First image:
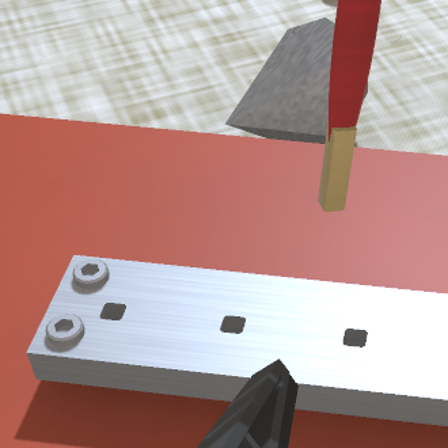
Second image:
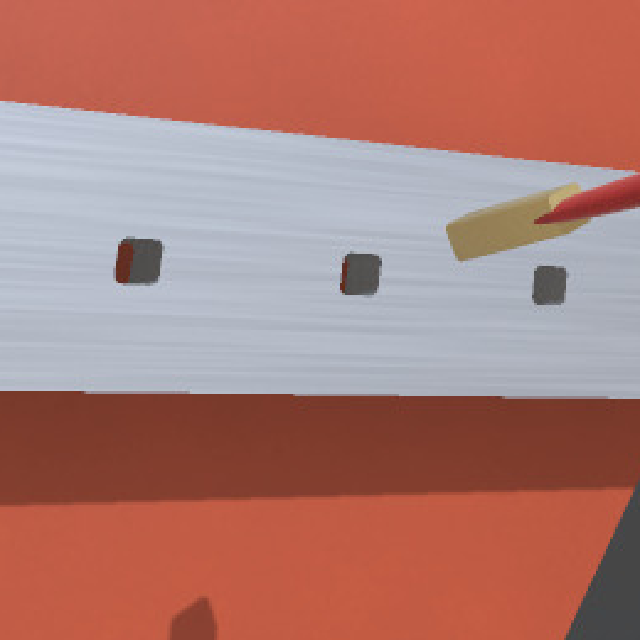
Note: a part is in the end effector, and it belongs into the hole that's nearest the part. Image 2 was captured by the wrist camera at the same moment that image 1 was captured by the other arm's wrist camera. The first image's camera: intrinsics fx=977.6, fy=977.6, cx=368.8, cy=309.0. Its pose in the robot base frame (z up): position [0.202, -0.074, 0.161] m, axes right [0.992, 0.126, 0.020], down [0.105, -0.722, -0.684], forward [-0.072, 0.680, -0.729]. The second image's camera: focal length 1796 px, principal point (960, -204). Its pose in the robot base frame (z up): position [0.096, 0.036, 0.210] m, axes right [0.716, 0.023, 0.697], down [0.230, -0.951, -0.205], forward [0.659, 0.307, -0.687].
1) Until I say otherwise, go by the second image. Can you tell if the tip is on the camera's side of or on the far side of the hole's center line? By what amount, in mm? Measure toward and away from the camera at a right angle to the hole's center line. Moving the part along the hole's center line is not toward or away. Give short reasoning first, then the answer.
The second image: tip at (465, 236), hole at (360, 274)
The first image: tip at (331, 205), hole at (355, 337)
Let g be the gap along the axis, d the offset away from the second image's camera, and s the offset downward in the second image
s ≈ -3.0 mm
In the second image it looks 9.1 mm out along the axis: 0.44 g + 0.9 d + 0.01 s = 9.1
In the first image it looks 21.7 mm out along the axis: 0.66 g - 0.01 d - 0.75 s = 21.7
Solving: g = 29.4 mm, d = -4.2 mm
Final answer: Camera's side, 4.2 mm
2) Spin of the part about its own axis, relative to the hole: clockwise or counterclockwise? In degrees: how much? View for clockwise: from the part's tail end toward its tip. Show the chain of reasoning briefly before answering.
Across its tip, its midline runs from (458, 217) to (473, 255)
Matched to the hole, that would run from (466, 216) to (465, 257)
So it's rolled about 28° counterclockwise
Final answer: Counterclockwise, 28 degrees
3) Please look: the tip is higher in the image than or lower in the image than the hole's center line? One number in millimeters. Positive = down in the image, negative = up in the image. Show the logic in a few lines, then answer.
Tip at (465, 236), hole at (360, 274)
Gap along the axis ≈ 29.3 mm
Pushed straight in, it lands at (322, 247)
Its miss has a component of 29.7 px up in the image
Scale that way ≈ 9.87 px/mm
Offset = 29.7 / 9.87 = 3.0 mm
Final answer: -3.0
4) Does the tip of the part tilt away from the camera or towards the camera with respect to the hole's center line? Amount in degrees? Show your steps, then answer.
If it were straight, the part would be seen about 29° from end-on
It's seen about 37° from end-on
Its tail end leans 37 - 29 = 8° away from the camera, so its tip points towards the camera
Final answer: Towards, 8 degrees
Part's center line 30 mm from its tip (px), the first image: (355, 33)
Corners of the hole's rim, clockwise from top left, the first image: (345, 327), (368, 330), (365, 347), (341, 345)
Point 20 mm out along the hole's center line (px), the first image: (356, 259)
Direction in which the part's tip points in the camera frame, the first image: [-0.14, 0.76, 0.64]
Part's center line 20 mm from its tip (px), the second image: (607, 198)
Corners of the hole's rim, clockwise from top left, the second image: (344, 252), (382, 254), (377, 296), (338, 294)
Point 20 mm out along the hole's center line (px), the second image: (456, 270)
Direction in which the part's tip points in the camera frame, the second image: [-0.77, 0.30, 0.57]
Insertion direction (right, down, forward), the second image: [-0.70, 0.20, 0.69]
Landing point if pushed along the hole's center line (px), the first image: (332, 325)
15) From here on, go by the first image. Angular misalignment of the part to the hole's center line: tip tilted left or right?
Left
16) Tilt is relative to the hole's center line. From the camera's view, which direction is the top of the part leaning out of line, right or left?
Right
